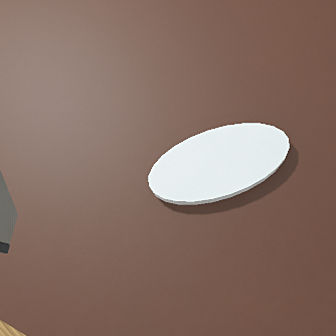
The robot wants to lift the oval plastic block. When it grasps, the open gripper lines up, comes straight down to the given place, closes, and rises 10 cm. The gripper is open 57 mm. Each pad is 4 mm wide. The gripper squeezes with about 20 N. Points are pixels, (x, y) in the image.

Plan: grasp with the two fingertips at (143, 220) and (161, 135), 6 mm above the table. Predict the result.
It slips out as the fingers close.
